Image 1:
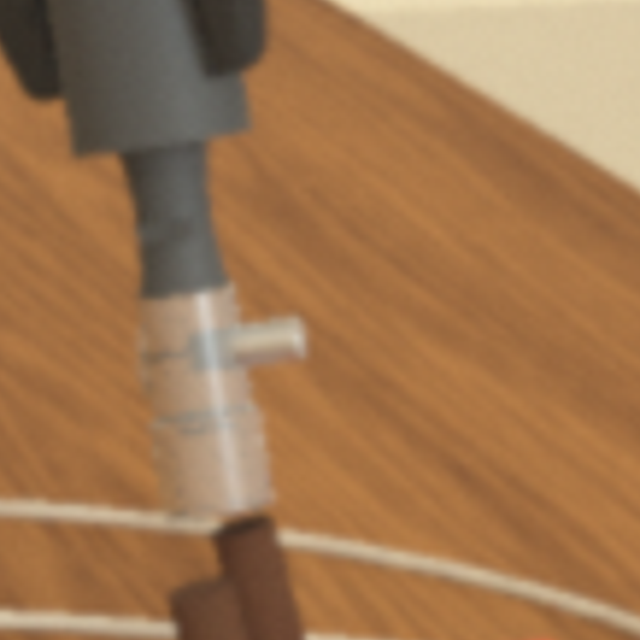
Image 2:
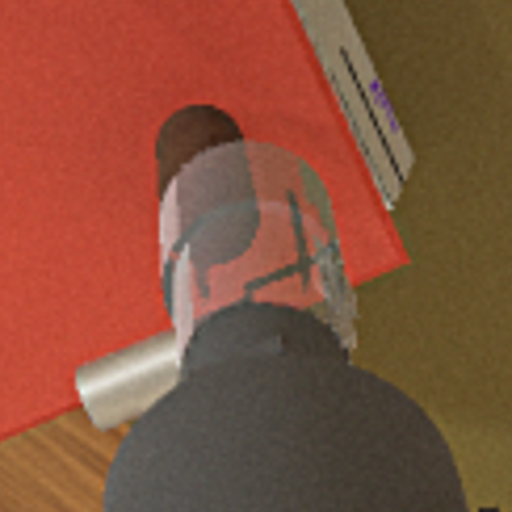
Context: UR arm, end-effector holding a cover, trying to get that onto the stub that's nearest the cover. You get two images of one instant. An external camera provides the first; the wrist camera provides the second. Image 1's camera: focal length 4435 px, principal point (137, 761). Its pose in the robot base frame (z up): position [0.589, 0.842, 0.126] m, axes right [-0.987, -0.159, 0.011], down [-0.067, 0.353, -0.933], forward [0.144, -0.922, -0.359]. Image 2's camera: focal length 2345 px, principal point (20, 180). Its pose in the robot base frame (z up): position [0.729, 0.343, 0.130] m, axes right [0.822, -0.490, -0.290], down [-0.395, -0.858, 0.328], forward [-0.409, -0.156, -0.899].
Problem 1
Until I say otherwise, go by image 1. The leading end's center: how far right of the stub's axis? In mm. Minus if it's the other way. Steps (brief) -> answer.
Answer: Leading end at (218, 510), stub at (242, 525)
Gap along the axis ≈ 2.3 mm
Pushed straight on, it lands at (222, 527)
Its miss has a component of 19.2 px left
Scale that way ≈ 7.75 px/mm
Offset = 19.2 / 7.75 = 2.5 mm
Answer: -2.5

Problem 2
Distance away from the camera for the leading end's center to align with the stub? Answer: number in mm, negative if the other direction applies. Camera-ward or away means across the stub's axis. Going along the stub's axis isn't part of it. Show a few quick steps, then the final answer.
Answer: Image 1: leading end at (218, 510), stub at (242, 525)
Image 2: leading end at (245, 219), stub at (209, 217)
Let g be the gap along the axis, d the offset away from image 1's camera, and s the offset to the right in image 1
s ≈ -2.5 mm
In image 1 it looks 2.7 mm out along the axis: 0.97 g + 0.25 d = 2.7
In image 2 it looks 0.6 mm out along the axis: 0.24 g + 0.81 d + 0.53 s = 0.6
Solving: g = 2.4 mm, d = 1.7 mm
Answer: -1.7

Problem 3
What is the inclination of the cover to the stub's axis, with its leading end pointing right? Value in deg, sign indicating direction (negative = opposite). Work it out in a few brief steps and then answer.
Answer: Leading end at (218, 510)
50 mm back along its center line: (159, 124)
If it were straight, that would be at (118, 137)
The difference has a component of 43.0 px right
At about 7.91 px/mm, that's 43.0 / 7.91 = 5.4 mm
Its back end leans asin(5.4 / 50) = 6° that way, so its leading end points left
Answer: -6

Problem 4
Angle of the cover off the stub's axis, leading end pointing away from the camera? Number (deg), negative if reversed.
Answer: -7
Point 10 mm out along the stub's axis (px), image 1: (222, 452)
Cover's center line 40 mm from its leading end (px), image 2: (274, 457)
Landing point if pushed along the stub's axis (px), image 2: (244, 212)
